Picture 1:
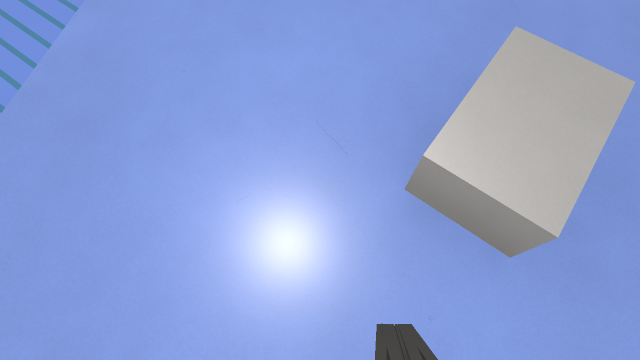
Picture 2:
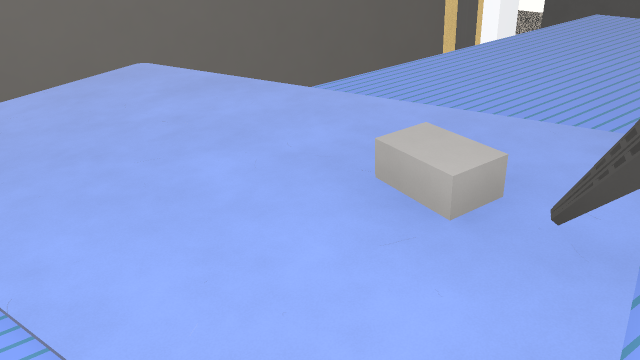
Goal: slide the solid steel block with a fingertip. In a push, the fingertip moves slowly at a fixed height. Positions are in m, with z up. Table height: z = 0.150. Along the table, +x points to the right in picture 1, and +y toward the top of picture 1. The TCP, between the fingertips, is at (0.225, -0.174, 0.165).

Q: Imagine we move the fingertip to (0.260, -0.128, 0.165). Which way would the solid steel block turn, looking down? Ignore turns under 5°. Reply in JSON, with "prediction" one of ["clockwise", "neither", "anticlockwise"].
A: {"prediction": "neither"}
